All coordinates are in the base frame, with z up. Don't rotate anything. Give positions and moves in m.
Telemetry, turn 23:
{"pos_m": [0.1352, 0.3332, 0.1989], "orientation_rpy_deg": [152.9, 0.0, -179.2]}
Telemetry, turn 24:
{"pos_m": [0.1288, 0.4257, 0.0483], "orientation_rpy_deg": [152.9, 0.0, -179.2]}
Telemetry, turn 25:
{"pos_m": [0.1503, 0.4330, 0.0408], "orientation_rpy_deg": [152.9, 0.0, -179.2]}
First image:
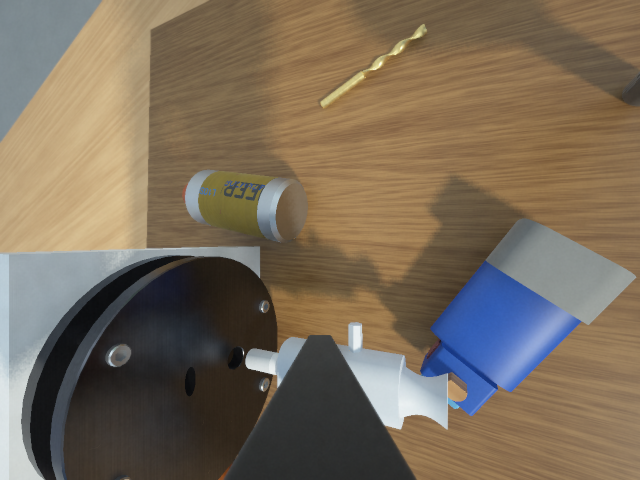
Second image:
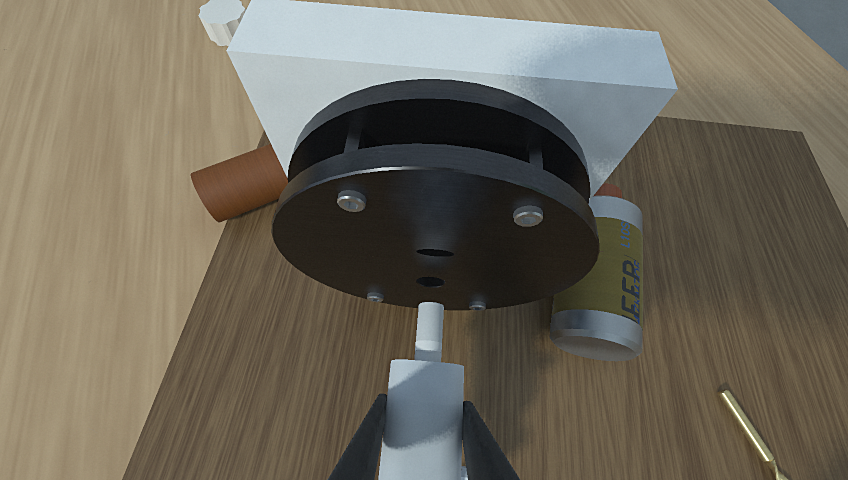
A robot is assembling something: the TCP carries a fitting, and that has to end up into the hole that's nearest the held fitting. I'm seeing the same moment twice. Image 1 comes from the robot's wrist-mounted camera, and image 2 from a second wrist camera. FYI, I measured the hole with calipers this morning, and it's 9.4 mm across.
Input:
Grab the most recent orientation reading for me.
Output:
[152.9, 0.0, -179.2]

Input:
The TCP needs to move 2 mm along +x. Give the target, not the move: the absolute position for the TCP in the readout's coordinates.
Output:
[0.1523, 0.4330, 0.0408]
